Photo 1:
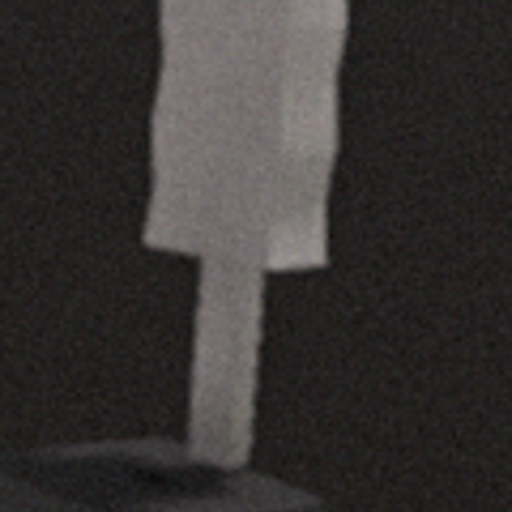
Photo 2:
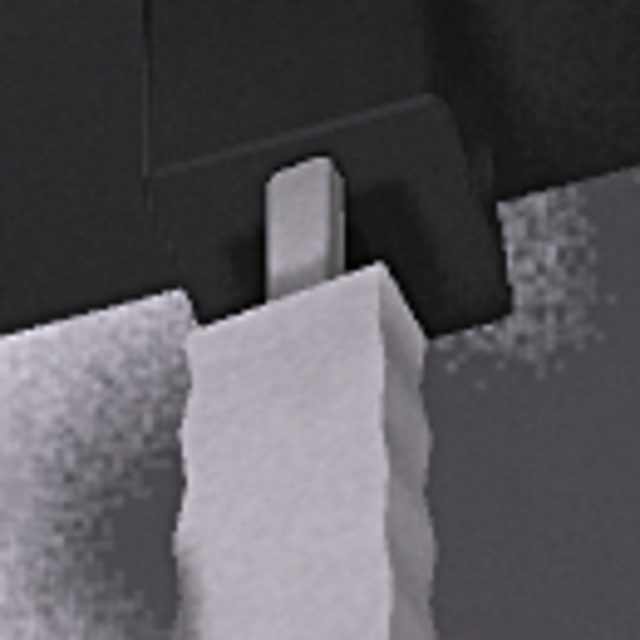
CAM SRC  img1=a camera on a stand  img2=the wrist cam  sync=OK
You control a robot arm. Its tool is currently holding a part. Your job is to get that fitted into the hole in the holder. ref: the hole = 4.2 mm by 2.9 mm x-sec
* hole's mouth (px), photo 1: (150, 476)
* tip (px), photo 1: (217, 459)
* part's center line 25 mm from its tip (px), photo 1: (246, 96)
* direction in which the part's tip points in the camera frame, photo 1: [-0.06, 0.96, 0.27]
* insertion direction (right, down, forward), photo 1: [-0.09, 0.95, 0.31]
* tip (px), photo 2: (306, 181)
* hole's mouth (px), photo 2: (331, 250)
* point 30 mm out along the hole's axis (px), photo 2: (358, 601)
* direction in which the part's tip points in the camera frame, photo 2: [0.04, -0.60, 0.80]
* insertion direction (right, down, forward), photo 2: [0.00, -0.59, 0.81]
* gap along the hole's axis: 0.8 mm
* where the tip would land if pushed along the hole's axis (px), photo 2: (305, 173)
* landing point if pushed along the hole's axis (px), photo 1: (216, 470)
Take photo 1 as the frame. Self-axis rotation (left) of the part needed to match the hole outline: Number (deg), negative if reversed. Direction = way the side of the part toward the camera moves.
8
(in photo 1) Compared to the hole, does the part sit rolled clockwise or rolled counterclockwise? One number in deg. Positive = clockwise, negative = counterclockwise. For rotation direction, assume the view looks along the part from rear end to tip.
-8
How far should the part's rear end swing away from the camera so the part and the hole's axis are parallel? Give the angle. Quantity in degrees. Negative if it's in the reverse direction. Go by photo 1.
-2
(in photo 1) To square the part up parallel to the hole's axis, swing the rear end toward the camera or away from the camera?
toward
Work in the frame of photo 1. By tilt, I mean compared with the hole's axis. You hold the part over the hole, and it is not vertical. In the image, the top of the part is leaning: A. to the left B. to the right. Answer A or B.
A
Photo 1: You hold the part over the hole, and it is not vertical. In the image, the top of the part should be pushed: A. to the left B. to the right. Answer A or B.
B
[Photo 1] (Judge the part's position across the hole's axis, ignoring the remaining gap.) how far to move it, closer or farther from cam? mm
closer, 3.6 mm
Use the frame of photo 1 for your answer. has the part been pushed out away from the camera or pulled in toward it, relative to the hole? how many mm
pushed out away from the camera, 3.6 mm
